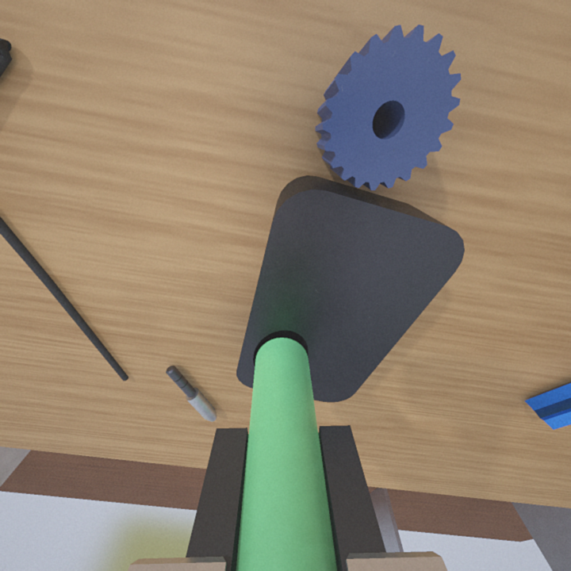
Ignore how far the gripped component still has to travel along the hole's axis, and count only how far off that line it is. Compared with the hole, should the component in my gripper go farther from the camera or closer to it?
It should go closer to the camera.
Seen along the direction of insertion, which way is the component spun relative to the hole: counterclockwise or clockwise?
It's spun counterclockwise.
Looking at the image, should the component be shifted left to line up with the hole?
Yes
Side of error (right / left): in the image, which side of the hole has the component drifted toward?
Right
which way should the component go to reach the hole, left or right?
left
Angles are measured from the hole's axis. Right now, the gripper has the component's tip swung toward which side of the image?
Left
